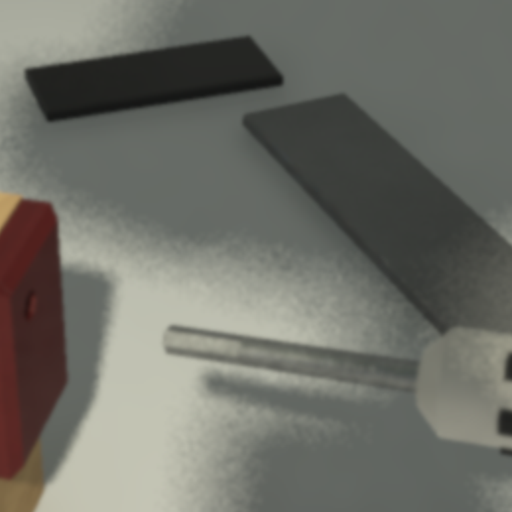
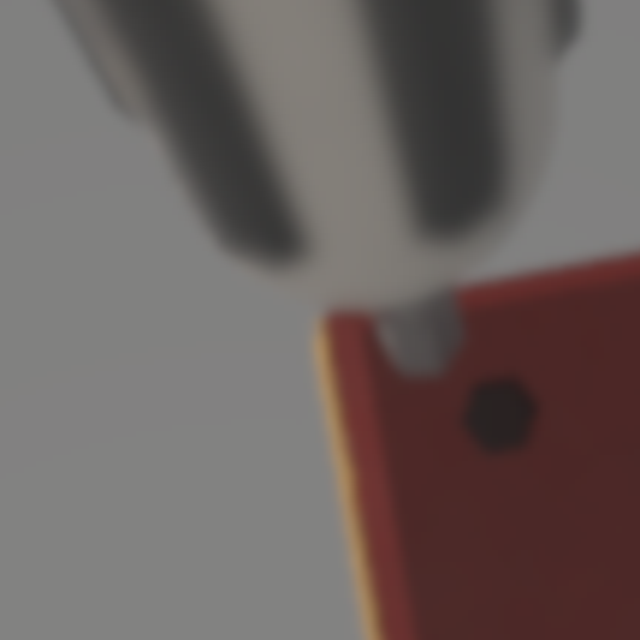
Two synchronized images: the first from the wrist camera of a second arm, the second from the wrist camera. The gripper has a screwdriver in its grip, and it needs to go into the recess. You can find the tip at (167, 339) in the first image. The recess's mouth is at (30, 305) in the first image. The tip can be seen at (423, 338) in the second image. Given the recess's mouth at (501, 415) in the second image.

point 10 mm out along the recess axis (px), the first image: (103, 316)
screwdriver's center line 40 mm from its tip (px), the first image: (490, 388)
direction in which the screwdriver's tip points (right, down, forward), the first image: [-0.92, -0.13, 0.37]
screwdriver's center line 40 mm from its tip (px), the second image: (347, 61)
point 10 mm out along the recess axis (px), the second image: (518, 389)
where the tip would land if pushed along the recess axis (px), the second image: (401, 396)
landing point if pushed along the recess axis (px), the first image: (16, 315)
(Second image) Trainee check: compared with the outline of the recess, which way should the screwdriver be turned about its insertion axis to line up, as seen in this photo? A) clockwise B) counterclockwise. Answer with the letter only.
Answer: B
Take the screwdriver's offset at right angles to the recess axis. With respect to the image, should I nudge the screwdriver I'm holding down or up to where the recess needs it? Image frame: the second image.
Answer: down
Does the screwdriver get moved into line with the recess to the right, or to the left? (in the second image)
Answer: right
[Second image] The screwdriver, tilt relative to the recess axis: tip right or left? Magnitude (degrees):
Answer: right, 7 degrees
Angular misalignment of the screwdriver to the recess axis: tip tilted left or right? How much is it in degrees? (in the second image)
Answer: right, 7 degrees
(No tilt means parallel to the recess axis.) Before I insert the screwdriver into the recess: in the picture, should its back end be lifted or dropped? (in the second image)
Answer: Dropped
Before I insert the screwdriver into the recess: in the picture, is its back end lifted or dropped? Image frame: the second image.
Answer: Lifted
